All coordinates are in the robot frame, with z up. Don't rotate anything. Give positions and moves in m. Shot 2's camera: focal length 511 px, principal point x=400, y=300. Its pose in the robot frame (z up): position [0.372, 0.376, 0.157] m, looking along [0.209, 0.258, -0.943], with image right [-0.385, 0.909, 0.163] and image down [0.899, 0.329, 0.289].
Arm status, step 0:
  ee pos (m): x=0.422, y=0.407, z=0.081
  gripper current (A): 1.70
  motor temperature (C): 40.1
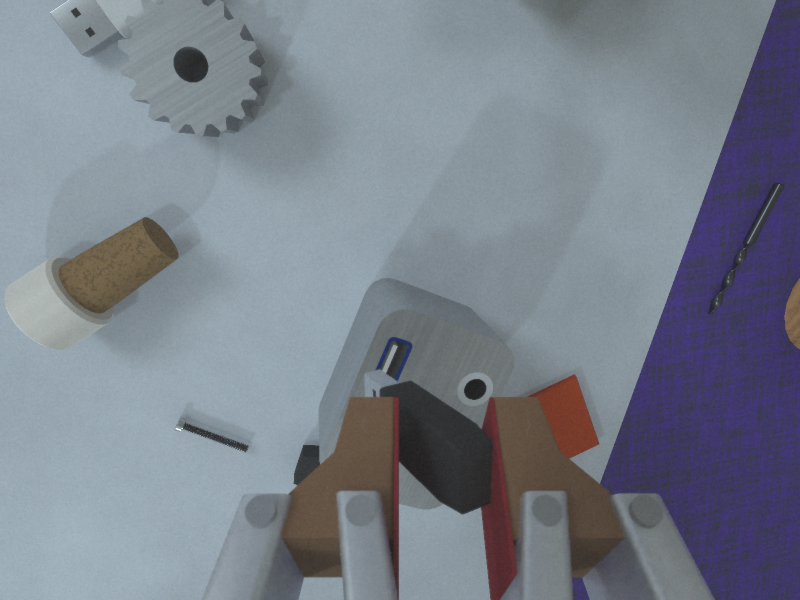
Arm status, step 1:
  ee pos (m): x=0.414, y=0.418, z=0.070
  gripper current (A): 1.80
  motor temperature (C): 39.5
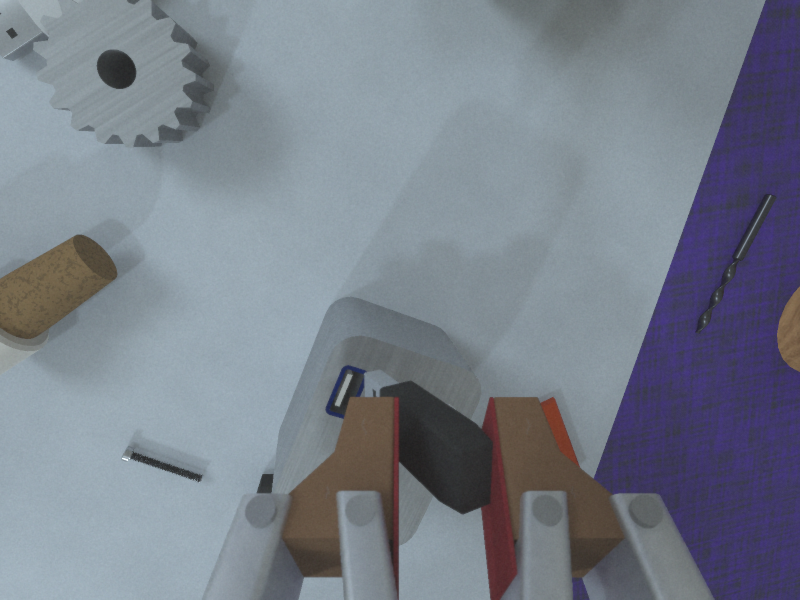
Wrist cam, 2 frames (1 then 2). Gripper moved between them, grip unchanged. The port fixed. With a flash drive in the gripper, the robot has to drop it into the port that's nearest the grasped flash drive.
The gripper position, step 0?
x=0.422, y=0.407, z=0.081
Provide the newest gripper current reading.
1.80 A
